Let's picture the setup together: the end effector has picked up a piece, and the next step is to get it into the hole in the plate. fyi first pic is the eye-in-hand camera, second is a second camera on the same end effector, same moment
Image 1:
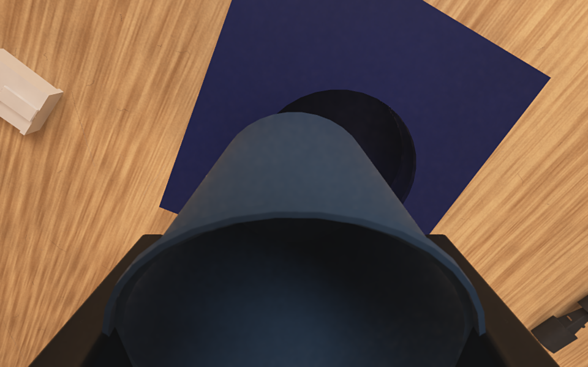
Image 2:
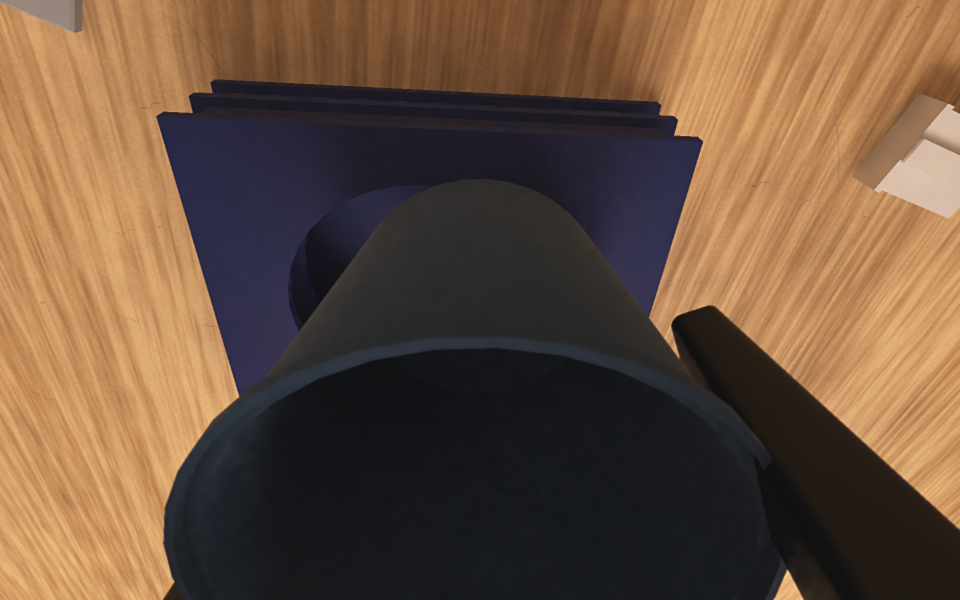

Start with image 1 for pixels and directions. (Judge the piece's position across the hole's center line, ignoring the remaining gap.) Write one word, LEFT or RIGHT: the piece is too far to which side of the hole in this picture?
LEFT

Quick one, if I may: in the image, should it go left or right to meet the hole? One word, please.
right

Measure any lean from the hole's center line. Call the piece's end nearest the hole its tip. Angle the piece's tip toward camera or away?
away

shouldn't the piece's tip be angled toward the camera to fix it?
no

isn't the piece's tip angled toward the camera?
yes
